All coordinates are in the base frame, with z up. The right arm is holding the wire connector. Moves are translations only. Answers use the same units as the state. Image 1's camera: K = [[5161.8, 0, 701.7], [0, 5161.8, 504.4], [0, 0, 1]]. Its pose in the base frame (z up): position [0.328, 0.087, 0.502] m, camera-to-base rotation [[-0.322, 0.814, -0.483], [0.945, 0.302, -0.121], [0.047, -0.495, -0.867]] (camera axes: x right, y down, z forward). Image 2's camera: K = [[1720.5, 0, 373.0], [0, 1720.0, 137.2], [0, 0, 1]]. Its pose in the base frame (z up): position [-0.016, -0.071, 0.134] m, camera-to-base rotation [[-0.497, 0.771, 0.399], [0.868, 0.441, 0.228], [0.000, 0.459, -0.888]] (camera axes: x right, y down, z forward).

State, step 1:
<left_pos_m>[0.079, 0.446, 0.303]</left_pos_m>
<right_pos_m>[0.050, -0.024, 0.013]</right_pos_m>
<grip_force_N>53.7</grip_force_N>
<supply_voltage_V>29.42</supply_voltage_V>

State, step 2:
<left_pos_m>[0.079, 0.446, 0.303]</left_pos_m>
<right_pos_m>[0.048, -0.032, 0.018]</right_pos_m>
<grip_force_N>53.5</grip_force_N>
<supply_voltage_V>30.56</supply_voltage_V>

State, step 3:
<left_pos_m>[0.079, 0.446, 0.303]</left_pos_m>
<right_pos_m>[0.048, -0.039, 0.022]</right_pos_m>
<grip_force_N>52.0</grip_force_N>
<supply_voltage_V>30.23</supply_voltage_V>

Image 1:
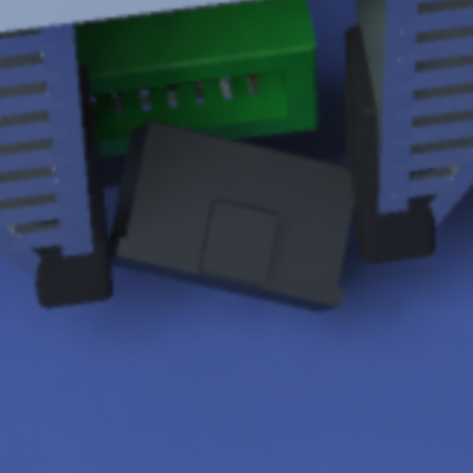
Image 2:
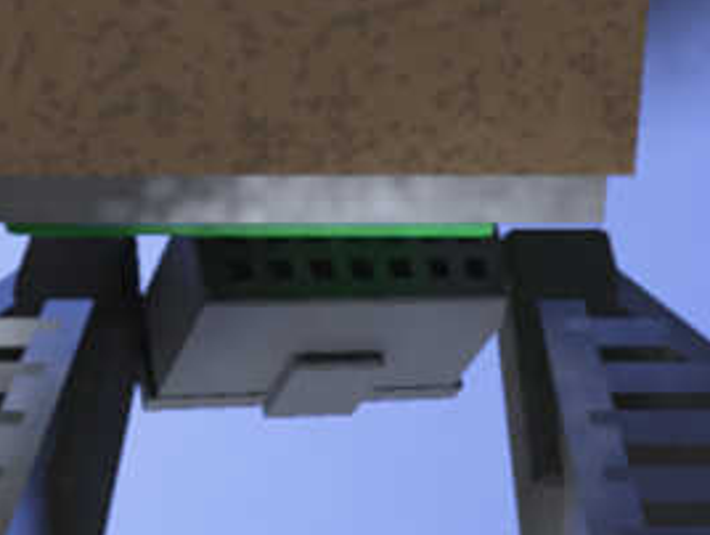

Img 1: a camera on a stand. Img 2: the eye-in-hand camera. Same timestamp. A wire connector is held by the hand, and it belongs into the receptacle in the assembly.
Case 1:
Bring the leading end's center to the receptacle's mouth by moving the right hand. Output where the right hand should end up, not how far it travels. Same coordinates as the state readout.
[0.046, -0.048, 0.023]
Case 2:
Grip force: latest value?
52.0 N
